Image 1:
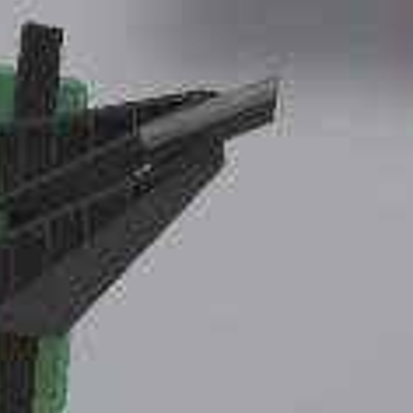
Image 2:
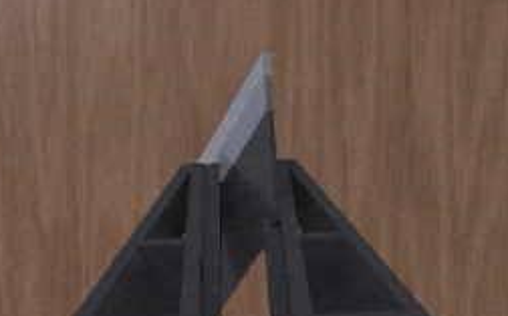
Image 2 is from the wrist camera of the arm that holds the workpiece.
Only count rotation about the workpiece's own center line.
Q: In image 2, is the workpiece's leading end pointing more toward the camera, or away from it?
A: Away

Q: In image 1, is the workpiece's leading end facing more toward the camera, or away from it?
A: Toward

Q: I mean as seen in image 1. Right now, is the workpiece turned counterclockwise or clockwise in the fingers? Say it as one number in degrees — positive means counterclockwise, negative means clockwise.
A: 24.9

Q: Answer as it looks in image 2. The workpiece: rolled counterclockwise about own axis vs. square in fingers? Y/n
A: No

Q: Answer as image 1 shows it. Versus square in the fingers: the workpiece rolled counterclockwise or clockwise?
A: Counterclockwise

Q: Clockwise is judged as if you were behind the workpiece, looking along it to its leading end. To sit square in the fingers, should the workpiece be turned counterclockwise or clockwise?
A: Counterclockwise
